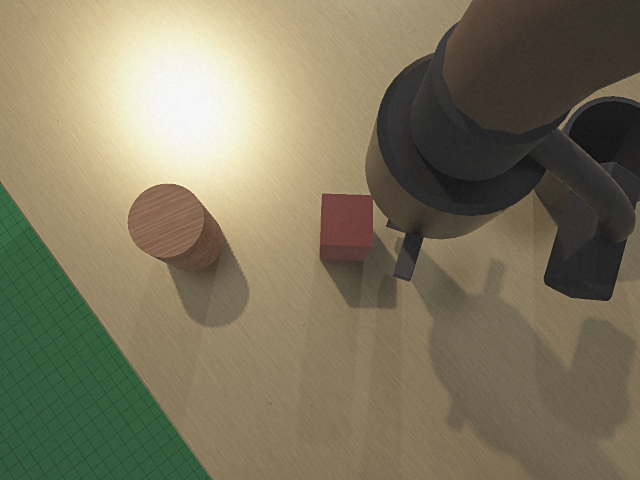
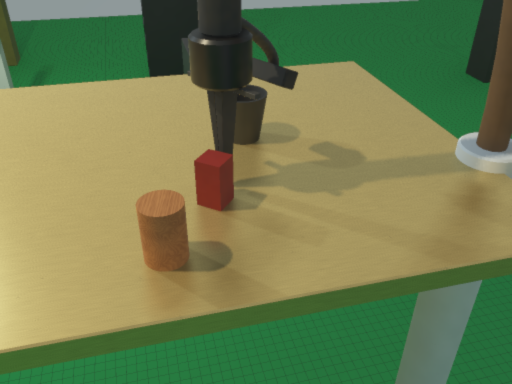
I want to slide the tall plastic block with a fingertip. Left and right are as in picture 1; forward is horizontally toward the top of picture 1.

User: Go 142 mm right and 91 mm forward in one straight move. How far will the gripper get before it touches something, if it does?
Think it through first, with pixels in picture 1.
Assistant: Path of the gripper's tip: (397, 223) to (581, 106)
Height above the table: 21 mm to 21 mm
After 112 mm, a finger hits the cup at (564, 129).
Answer: About 112 mm
